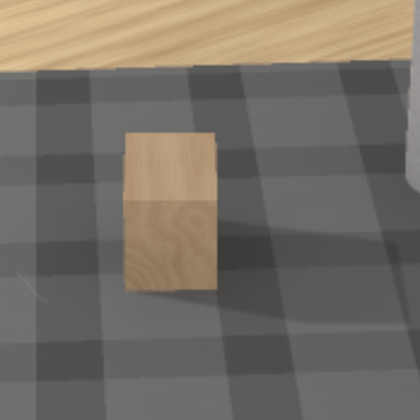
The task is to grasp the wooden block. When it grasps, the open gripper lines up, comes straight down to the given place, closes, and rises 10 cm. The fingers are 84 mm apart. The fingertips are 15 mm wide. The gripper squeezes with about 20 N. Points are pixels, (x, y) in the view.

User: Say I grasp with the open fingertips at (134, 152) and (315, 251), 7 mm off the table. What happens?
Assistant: It slips out as the fingers close.
